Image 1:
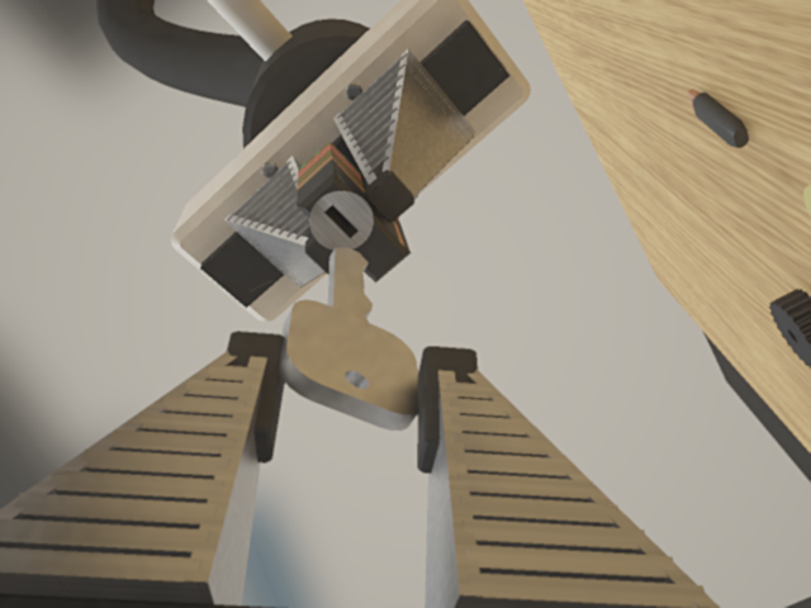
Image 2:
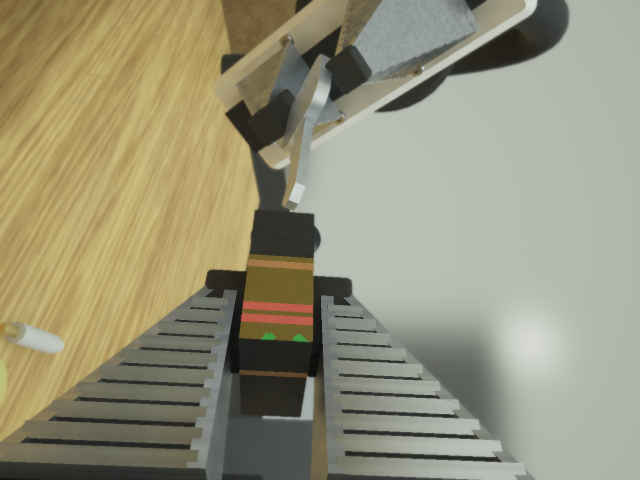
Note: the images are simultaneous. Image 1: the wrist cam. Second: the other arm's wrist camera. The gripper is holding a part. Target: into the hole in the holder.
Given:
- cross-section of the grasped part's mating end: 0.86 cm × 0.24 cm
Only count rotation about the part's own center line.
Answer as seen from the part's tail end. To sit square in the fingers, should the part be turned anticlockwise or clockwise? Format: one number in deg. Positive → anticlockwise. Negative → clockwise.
23
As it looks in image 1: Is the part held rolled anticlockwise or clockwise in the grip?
Clockwise
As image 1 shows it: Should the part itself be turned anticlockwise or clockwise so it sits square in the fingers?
Anticlockwise
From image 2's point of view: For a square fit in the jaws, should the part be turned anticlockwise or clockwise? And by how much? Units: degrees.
23° clockwise
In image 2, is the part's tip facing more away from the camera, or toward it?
Toward
